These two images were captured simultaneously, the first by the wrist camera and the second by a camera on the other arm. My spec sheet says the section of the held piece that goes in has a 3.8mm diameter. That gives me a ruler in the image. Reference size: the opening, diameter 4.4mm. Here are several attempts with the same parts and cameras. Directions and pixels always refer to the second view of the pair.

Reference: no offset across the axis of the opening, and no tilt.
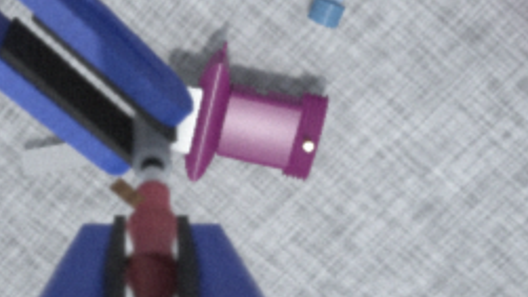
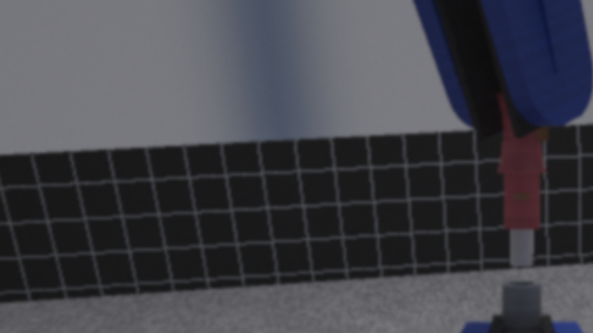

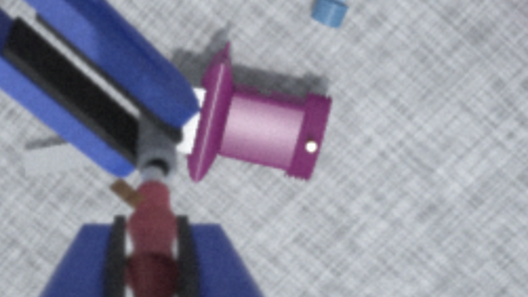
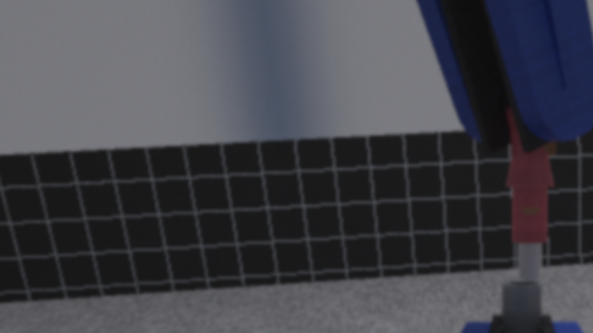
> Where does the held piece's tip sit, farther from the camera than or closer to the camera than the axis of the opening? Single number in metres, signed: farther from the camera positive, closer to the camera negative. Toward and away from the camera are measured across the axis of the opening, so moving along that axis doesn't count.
+0.0001

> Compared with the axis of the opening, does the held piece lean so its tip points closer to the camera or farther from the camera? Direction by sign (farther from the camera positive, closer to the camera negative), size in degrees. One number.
0.0

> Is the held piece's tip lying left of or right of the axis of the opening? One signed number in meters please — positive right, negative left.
+0.0014

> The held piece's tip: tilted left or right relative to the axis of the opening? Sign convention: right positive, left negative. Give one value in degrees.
0.0
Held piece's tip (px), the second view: (529, 278)

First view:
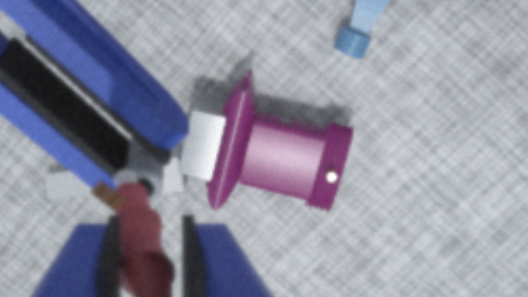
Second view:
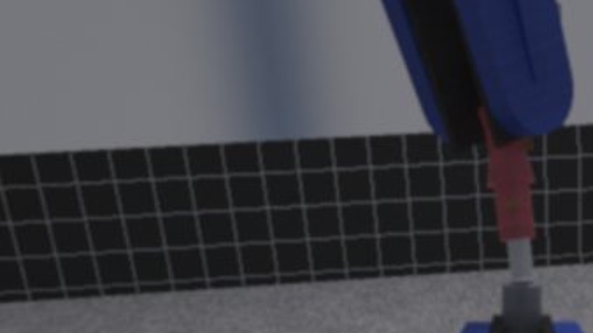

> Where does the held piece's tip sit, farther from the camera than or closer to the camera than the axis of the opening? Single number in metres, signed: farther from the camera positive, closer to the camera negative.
-0.0039

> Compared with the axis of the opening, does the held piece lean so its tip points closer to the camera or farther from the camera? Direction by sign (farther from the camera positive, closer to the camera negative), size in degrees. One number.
-8.2

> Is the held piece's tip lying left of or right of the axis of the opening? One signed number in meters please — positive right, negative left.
+0.0001

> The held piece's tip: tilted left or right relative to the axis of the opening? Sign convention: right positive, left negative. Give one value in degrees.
+6.9
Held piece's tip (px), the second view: (522, 277)
